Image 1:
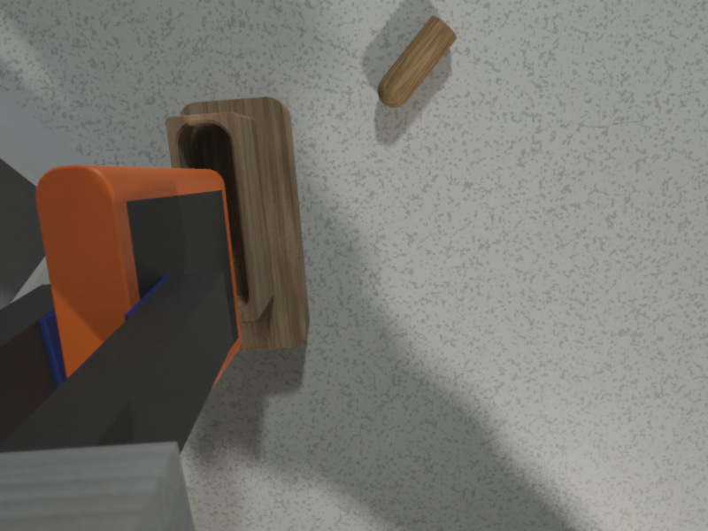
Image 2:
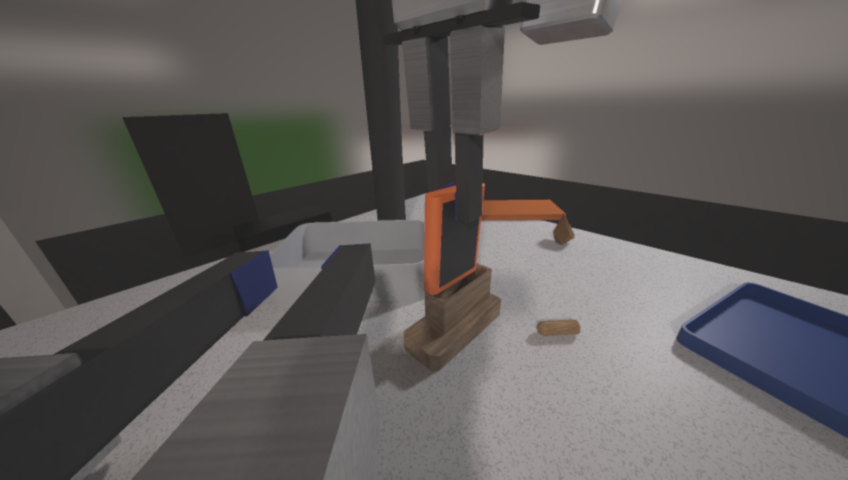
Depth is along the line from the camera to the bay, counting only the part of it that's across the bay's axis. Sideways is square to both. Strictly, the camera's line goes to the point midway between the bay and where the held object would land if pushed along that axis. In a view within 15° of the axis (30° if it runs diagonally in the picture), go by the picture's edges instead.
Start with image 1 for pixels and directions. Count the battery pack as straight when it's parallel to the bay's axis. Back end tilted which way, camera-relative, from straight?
Toward the camera.

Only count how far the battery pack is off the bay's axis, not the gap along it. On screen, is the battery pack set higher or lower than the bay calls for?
lower

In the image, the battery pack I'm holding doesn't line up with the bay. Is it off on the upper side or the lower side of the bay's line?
lower

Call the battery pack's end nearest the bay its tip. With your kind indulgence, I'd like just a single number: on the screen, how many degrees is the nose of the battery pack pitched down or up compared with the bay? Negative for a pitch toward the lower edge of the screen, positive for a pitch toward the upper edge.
-2°

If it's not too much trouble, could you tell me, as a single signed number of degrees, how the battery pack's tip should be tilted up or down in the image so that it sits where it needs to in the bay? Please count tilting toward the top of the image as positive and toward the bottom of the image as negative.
+2°
